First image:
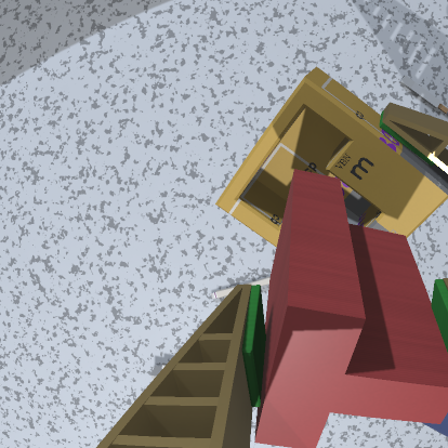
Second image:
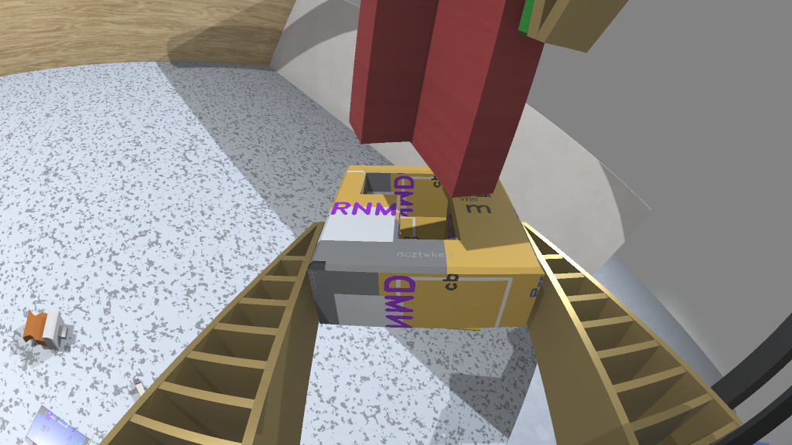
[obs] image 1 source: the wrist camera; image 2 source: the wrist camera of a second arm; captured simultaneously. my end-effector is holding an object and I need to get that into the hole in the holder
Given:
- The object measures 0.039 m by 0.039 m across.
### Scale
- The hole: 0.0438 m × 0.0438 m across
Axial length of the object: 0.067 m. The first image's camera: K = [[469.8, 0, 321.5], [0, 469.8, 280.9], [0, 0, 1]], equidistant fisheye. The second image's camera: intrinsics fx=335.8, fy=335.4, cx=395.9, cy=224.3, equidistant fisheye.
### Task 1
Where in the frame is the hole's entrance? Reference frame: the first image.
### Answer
(319,192)

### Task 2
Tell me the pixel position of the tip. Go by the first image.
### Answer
(341,238)

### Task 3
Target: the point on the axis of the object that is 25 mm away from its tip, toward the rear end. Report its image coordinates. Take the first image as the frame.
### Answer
(348,282)

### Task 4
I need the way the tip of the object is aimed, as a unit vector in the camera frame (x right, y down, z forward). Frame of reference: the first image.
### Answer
[-0.03, -0.55, 0.83]

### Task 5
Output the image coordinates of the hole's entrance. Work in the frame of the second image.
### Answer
(424,198)

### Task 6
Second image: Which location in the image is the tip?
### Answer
(437,151)

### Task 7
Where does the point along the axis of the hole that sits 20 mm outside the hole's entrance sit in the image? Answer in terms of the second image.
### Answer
(427,140)

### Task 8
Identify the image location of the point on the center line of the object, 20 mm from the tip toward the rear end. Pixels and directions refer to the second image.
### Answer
(453,81)

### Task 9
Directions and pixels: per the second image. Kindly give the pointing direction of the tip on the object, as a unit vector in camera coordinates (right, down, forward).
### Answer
[-0.14, 0.73, 0.66]

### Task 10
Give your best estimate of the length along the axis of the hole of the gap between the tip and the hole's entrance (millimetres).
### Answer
21.3

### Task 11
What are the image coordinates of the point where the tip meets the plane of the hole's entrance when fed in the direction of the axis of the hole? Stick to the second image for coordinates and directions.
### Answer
(432,218)

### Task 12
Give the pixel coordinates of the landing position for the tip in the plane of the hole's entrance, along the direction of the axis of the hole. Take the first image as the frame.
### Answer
(349,209)

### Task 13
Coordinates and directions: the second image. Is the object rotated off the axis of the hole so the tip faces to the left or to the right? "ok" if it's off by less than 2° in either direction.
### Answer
Left

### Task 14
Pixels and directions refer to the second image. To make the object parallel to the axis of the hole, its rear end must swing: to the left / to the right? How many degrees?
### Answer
9° left

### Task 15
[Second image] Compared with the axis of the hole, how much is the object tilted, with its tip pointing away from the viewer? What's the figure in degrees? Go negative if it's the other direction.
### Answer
8

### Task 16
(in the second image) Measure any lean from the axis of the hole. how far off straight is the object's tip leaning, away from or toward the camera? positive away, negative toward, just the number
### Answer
+8°

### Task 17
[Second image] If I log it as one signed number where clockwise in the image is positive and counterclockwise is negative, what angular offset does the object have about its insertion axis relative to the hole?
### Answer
-23°

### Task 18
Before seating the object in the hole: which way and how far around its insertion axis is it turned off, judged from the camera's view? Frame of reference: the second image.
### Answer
counterclockwise 23°

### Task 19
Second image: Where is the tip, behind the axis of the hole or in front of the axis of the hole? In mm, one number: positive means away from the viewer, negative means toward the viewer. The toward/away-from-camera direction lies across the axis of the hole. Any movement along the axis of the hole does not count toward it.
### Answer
-12.1

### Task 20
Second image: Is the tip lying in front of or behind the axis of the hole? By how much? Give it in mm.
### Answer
12.1 mm in front

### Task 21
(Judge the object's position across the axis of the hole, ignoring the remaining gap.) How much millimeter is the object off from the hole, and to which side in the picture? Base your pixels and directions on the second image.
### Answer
2.9 mm to the right

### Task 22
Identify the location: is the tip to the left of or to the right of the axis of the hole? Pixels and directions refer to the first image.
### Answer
Right

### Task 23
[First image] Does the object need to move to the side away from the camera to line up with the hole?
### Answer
No

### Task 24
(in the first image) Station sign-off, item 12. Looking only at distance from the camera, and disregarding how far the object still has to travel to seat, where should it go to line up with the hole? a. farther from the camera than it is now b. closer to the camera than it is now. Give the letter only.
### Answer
b
